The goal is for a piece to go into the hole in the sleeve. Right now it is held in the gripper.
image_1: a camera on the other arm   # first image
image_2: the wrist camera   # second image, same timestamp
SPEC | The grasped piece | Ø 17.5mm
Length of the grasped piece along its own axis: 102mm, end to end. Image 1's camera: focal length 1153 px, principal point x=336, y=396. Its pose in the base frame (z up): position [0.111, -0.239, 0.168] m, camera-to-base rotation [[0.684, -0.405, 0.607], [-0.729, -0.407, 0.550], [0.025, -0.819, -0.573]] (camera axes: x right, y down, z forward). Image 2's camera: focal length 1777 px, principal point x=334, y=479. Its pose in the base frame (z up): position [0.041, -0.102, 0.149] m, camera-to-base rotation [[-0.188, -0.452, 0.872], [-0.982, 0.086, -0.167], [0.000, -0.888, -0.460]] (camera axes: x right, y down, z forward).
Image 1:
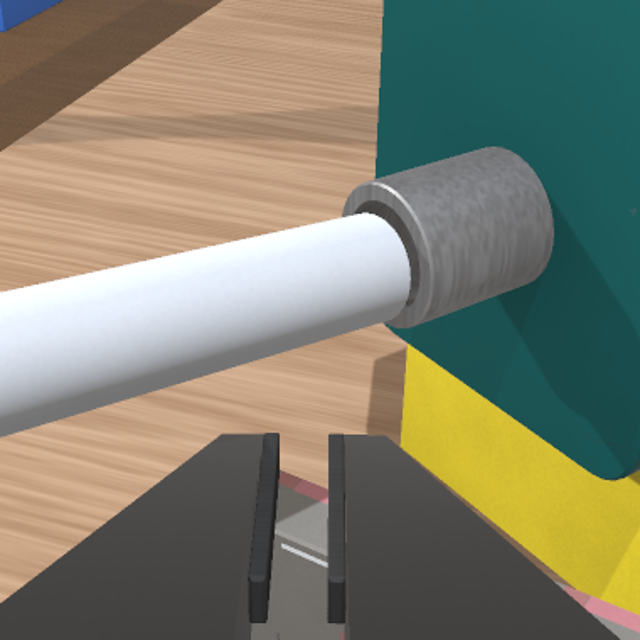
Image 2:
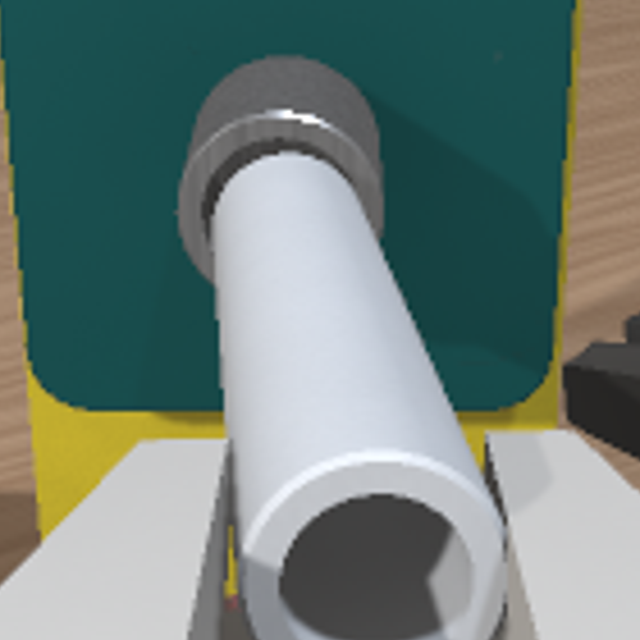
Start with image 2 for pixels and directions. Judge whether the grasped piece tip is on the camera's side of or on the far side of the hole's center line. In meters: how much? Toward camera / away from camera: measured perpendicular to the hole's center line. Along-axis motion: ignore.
0.001 m to the far side

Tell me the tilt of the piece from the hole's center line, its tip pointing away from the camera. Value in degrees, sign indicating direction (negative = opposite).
7

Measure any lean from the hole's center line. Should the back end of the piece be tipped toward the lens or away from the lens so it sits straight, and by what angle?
Away from the lens, 7°

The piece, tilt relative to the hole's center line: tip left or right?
Left

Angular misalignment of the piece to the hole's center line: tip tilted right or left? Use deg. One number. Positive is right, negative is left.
-4
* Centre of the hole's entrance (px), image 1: x=383, y=256
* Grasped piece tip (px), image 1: x=371, y=268
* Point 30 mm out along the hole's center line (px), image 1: x=223, y=309
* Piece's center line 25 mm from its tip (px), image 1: x=246, y=300
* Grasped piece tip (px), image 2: x=288, y=229
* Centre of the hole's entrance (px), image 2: x=280, y=214
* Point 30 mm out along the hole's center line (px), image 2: x=272, y=311
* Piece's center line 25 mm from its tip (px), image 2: x=301, y=282
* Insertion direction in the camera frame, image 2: [0.00, -0.46, 0.89]
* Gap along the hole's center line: 0.003 m
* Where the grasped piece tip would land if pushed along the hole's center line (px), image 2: x=288, y=220
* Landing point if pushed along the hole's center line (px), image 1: x=386, y=263
